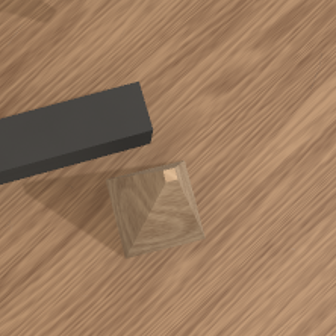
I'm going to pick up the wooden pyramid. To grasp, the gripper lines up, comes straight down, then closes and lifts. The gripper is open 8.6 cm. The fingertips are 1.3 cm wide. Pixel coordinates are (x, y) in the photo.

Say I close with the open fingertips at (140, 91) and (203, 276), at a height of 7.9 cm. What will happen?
It's held firmly, and lifts cleanly.
